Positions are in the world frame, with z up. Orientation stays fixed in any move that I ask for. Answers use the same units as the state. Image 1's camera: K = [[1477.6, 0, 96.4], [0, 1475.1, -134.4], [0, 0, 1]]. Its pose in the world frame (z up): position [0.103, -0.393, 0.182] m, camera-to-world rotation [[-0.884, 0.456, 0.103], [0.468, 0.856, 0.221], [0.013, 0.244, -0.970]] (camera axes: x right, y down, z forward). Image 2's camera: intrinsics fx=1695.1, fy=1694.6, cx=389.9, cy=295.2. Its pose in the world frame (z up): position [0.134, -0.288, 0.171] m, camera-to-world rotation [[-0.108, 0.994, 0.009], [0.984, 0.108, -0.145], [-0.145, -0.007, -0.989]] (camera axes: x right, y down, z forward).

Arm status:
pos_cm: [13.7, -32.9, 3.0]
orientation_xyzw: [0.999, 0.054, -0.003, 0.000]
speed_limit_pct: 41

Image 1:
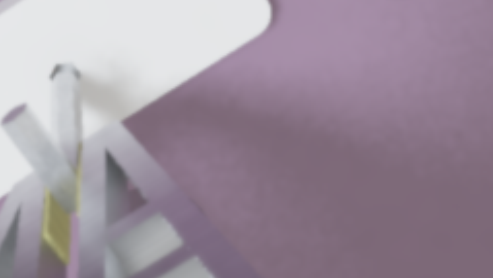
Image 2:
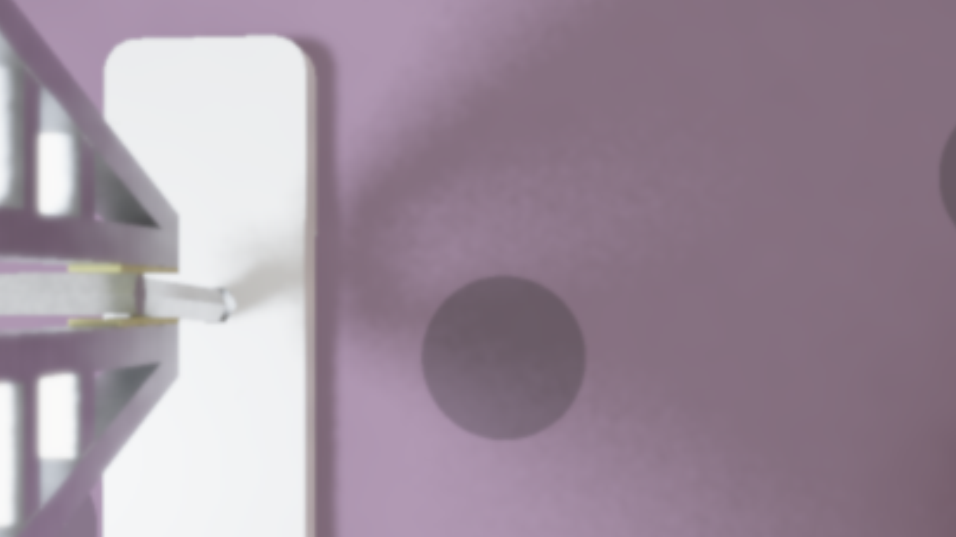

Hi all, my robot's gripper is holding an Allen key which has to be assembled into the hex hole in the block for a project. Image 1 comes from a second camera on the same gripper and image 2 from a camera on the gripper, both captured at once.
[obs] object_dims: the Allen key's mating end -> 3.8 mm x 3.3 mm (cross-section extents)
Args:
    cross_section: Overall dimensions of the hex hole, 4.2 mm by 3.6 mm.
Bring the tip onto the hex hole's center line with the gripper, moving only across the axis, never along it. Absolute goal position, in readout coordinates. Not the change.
[13.7, -32.9, 3.0]
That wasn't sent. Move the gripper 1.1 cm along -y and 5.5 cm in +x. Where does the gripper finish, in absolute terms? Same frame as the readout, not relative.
[19.2, -34.0, 3.0]
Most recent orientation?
[0.999, 0.054, -0.003, 0.000]
